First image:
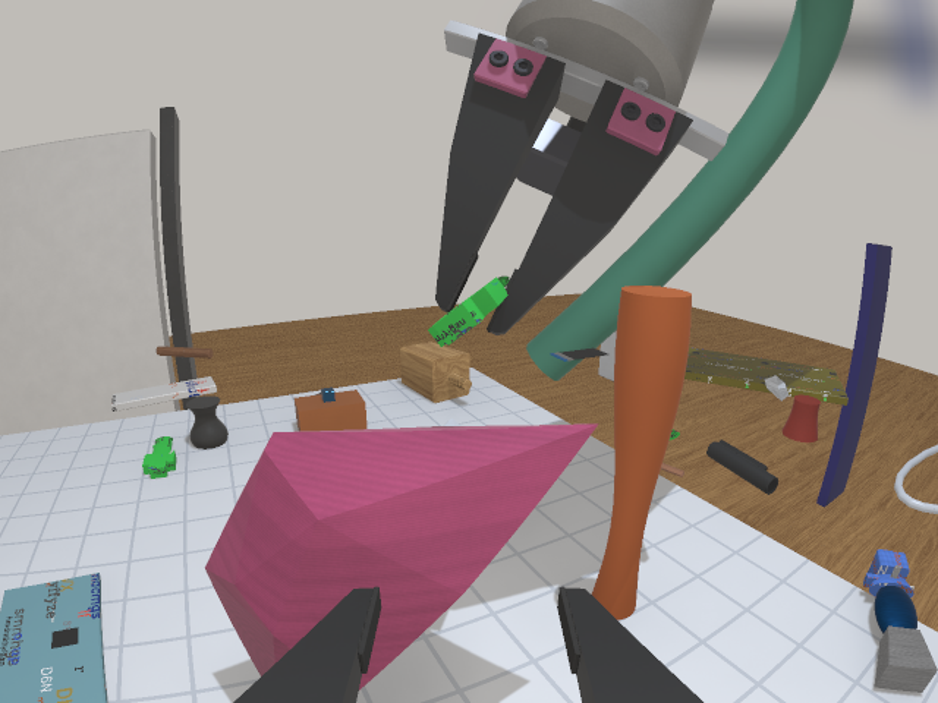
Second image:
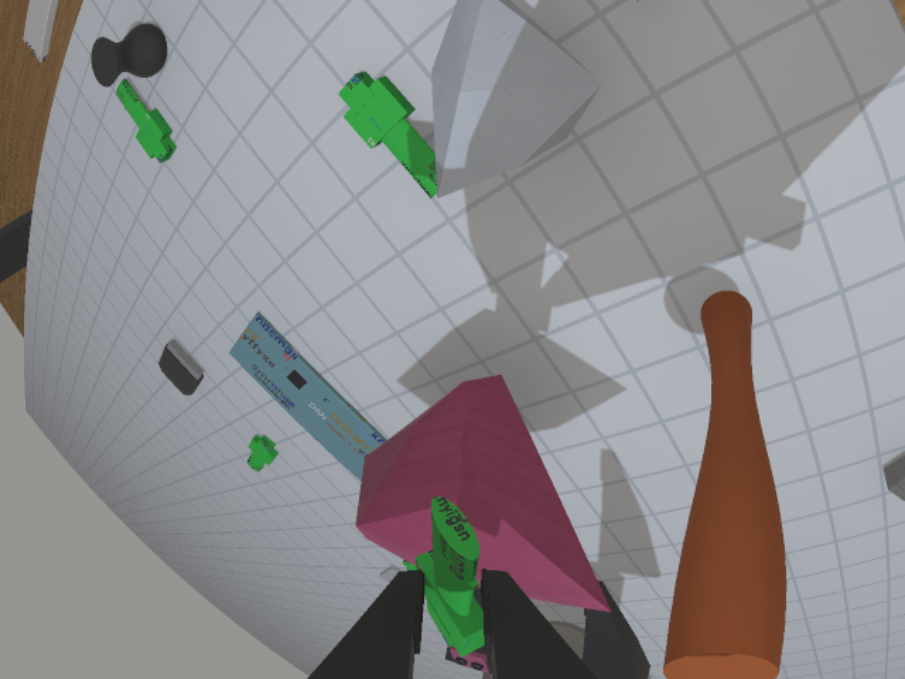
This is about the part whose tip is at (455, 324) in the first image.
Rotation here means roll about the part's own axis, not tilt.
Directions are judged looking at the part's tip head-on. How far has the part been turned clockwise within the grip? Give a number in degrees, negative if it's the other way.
+29.2
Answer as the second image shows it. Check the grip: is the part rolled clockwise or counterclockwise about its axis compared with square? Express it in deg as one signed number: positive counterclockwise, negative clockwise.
+29.2
